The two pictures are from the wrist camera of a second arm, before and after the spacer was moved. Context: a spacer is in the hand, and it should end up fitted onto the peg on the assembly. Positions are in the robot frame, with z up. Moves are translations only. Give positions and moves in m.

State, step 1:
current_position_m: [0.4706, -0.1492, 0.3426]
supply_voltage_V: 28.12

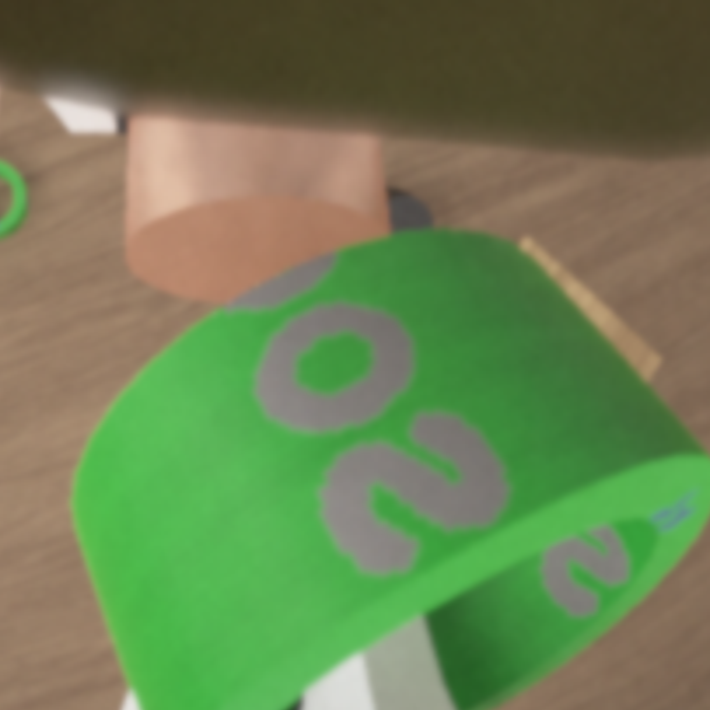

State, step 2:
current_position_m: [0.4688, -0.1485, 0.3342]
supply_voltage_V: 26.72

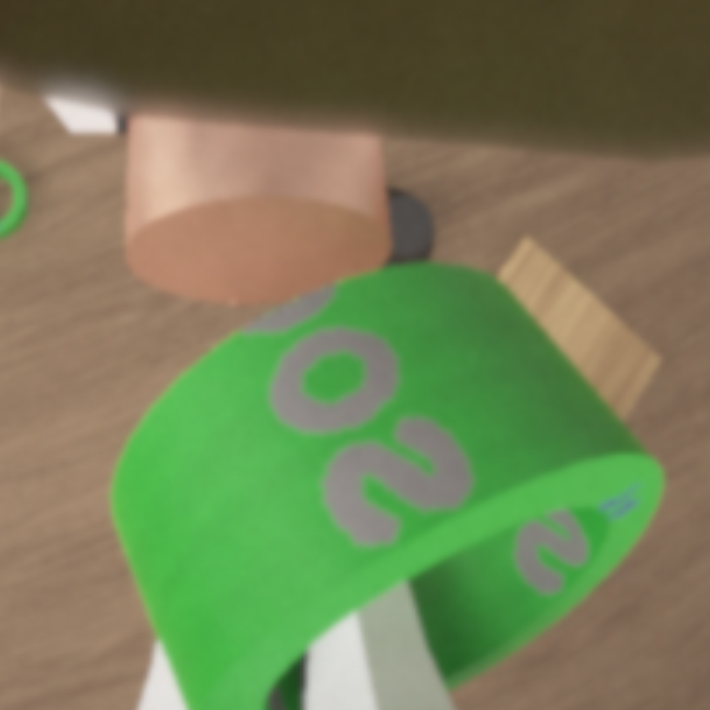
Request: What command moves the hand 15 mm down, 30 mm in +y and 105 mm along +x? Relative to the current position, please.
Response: [0.1050, 0.0300, -0.0150]
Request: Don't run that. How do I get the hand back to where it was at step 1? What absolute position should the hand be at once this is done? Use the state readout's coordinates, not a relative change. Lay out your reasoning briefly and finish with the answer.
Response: Now at [0.4688, -0.1485, 0.3342]
Move by [0.0018, -0.0007, 0.0084]
x: 0.4688 + 0.0018 = 0.4706
y: -0.1485 - 0.0007 = -0.1492
z: 0.3342 + 0.0084 = 0.3426
Final answer: [0.4706, -0.1492, 0.3426]
